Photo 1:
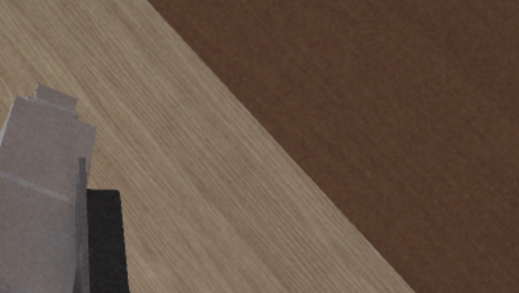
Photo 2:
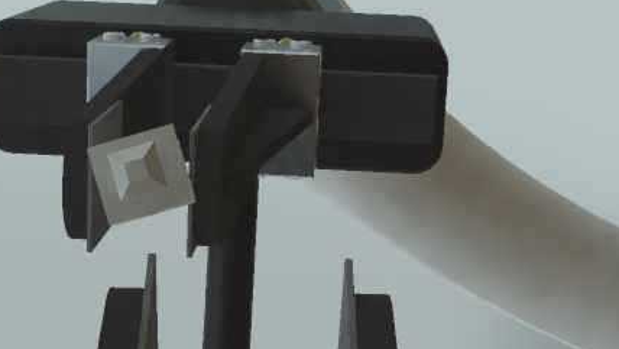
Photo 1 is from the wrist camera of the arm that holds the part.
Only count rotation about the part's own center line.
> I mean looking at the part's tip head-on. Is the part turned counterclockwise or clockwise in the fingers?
Counterclockwise

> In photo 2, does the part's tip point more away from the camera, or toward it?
Toward

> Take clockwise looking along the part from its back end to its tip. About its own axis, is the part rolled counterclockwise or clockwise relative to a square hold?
Clockwise

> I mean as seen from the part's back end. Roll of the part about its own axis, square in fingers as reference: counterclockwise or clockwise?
Clockwise
